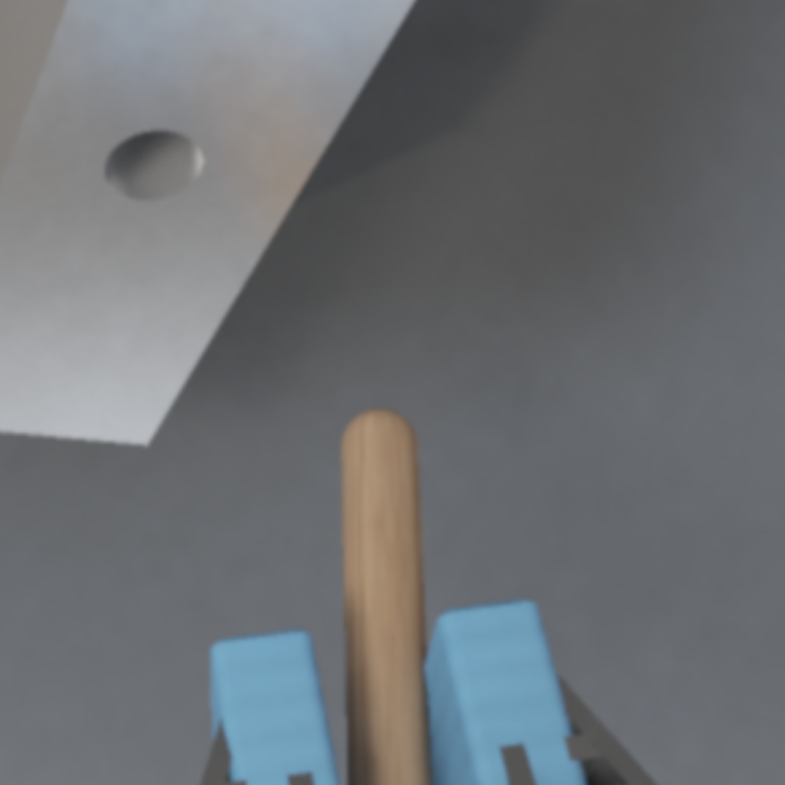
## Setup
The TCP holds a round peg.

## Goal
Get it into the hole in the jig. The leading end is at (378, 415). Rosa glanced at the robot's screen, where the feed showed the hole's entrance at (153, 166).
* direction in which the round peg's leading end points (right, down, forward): [0.04, -0.88, 0.48]

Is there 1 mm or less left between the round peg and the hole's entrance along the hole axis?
no
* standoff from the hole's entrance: 5 mm
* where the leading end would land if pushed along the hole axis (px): (367, 366)

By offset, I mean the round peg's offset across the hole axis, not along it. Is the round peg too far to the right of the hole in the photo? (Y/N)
Y

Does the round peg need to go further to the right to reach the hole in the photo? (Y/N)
N

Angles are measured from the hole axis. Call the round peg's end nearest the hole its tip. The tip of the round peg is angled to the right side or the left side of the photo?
It is angled to the right side.

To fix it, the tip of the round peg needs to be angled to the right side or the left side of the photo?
It needs to be angled to the left side.

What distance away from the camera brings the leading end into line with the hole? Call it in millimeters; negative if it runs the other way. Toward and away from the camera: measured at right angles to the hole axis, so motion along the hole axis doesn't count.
-27

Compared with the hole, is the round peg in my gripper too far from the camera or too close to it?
It's too far from the camera.

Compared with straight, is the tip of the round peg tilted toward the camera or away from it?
The tip is tilted 2.5° away from the camera.

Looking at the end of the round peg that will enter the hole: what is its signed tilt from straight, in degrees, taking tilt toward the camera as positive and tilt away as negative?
-2.5°
